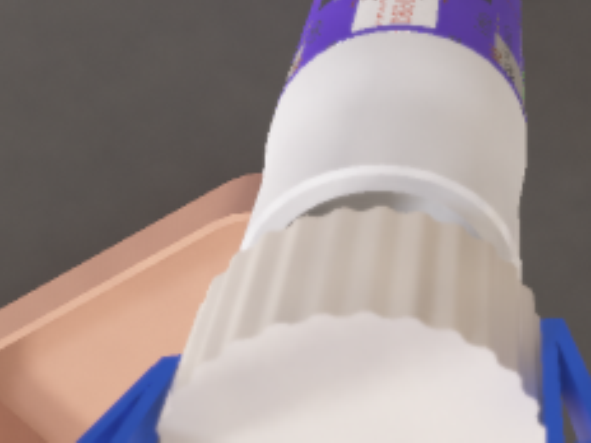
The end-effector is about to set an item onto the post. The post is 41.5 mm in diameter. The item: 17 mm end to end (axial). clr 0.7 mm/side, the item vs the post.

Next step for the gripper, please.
It's lined up and straight, so slide it straight on.

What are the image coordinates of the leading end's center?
[371, 344]

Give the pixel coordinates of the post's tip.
[379, 285]

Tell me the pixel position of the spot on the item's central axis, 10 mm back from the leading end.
[361, 409]

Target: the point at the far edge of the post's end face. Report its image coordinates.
[364, 387]

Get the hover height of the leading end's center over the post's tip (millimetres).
10.2 mm

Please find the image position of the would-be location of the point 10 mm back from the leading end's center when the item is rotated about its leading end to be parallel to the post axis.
[361, 409]

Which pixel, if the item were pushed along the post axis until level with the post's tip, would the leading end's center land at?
[379, 287]
